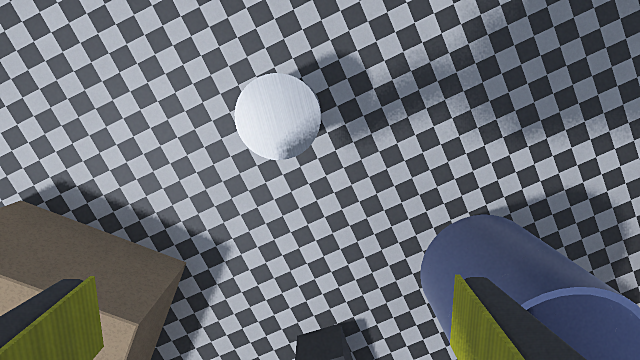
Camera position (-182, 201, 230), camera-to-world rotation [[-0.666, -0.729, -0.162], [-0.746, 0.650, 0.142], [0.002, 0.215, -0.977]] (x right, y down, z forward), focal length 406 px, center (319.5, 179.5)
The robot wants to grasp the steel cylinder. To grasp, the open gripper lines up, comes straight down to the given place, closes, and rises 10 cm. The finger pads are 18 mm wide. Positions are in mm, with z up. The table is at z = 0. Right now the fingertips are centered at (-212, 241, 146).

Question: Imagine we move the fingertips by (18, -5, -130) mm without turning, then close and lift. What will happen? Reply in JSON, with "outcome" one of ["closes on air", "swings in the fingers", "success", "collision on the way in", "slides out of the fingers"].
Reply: {"outcome": "slides out of the fingers"}

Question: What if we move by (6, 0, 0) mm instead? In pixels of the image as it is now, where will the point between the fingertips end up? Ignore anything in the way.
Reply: (257, 292)

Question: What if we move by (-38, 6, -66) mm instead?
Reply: (345, 296)

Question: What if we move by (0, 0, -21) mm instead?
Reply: (283, 271)

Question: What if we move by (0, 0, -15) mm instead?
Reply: (282, 280)

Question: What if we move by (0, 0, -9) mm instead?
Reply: (280, 290)
